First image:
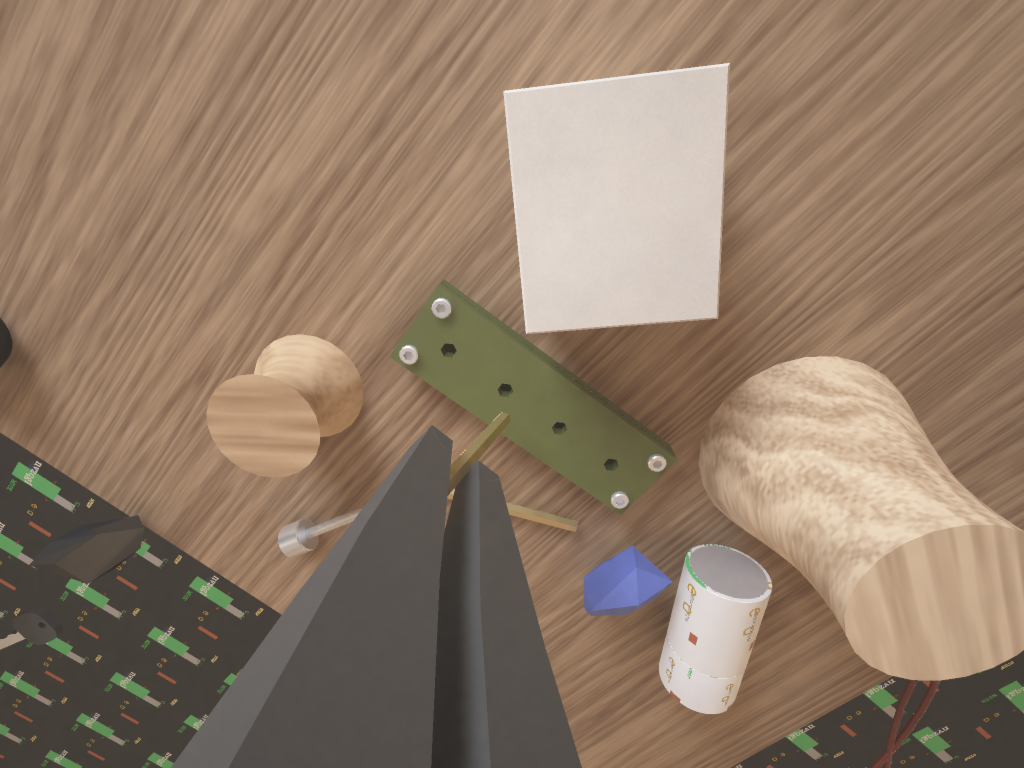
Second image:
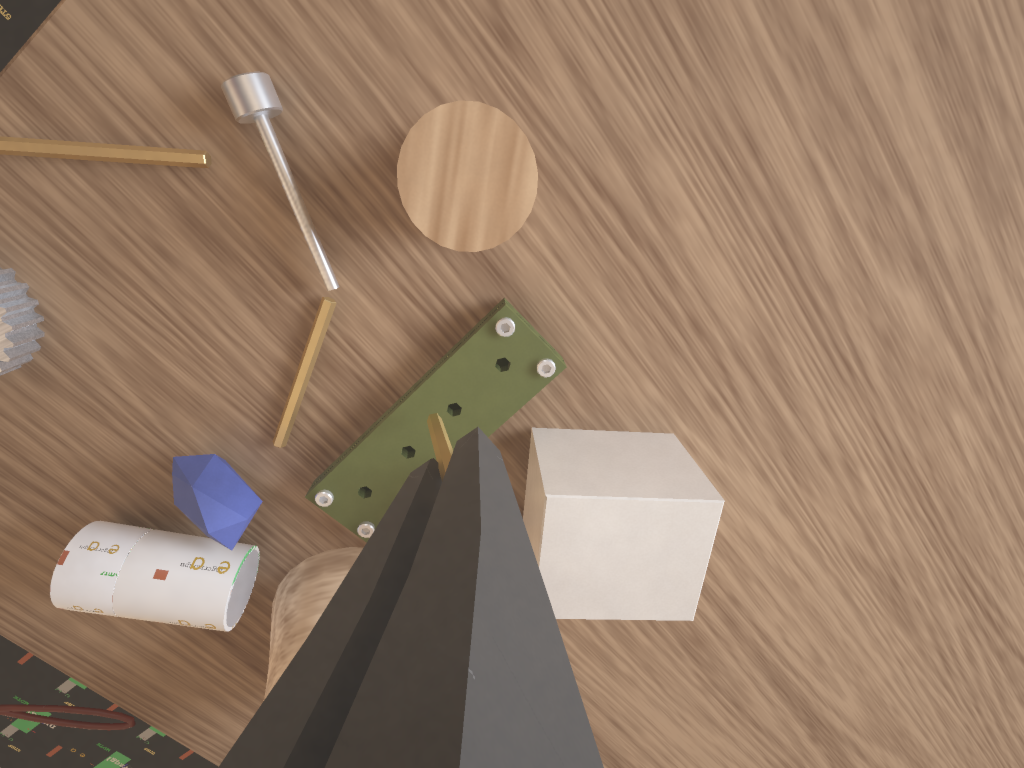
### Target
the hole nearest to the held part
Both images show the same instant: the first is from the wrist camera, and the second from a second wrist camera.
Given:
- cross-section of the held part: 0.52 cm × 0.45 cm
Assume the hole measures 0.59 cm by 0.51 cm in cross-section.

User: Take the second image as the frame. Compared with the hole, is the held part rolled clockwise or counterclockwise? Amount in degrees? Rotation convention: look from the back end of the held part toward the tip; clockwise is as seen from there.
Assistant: 6° clockwise
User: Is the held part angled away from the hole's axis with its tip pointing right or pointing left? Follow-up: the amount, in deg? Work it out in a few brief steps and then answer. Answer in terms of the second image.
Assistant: Tip at (434, 419)
30 mm back along its center line: (442, 446)
If it were straight, that would be at (425, 462)
The difference has a component of 14.4 px right
At about 3.39 px/mm, that's 14.4 / 3.39 = 4.2 mm
Its back end leans asin(4.2 / 30) = 8° that way, so its tip points left
Answer: 8° left
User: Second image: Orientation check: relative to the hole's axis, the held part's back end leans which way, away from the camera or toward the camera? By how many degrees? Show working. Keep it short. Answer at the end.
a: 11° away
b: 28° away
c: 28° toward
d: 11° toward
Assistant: Tip at (434, 419)
30 mm back along its center line: (442, 446)
If it were straight, that would be at (425, 462)
The difference has a component of 16.8 px toward the camera
At about 2.96 px/mm, that's 16.8 / 2.96 = 5.7 mm
Its back end leans asin(5.7 / 30) = 11° that way, so its tip points away from the camera
Answer: d
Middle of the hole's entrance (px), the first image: (505, 390)
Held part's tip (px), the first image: (504, 418)
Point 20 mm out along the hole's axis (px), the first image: (501, 413)
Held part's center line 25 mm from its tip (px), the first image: (483, 441)
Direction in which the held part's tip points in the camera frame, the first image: [0.24, -0.22, 0.95]
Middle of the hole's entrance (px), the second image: (454, 409)
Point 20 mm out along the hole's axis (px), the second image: (451, 434)
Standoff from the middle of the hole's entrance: 10.1 mm
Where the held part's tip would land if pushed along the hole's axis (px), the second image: (436, 407)
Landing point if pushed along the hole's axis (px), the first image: (506, 406)
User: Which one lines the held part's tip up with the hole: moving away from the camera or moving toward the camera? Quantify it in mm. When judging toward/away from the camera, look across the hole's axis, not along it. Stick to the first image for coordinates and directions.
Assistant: 6.5 mm toward
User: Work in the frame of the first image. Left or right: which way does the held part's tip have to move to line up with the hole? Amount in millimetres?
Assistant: 1.3 mm left
